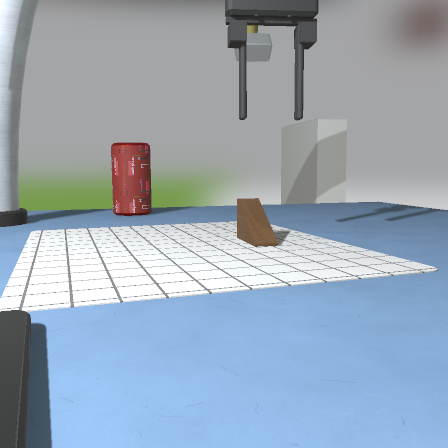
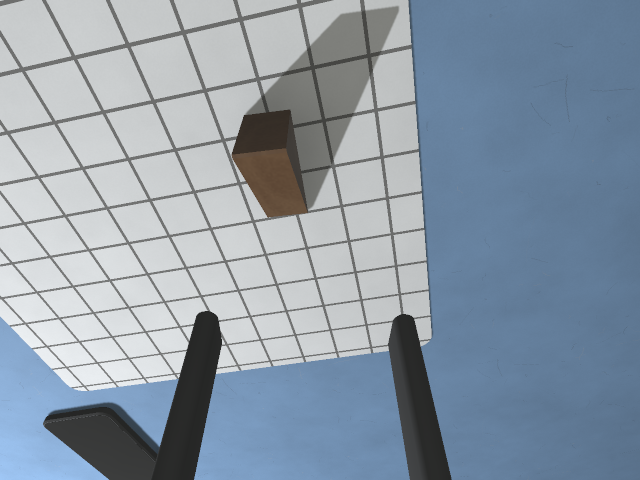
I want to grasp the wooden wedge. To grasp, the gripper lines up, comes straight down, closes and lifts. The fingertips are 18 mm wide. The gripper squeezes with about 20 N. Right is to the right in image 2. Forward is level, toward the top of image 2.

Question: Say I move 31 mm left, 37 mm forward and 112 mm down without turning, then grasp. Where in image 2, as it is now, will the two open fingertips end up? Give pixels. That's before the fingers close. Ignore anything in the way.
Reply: (184, 89) and (300, 92)

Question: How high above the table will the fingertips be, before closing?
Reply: 18 mm

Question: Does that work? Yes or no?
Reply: No

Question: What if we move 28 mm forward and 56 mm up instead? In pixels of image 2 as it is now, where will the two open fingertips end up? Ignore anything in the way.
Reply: (146, 465) and (446, 467)

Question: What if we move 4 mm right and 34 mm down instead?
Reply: (247, 257) and (389, 260)

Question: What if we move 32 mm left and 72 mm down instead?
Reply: (176, 202) and (297, 204)

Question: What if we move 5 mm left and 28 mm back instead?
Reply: (217, 378) and (367, 380)

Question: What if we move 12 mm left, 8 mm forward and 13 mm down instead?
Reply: (186, 282) and (349, 285)

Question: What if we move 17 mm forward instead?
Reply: (213, 290) and (395, 293)
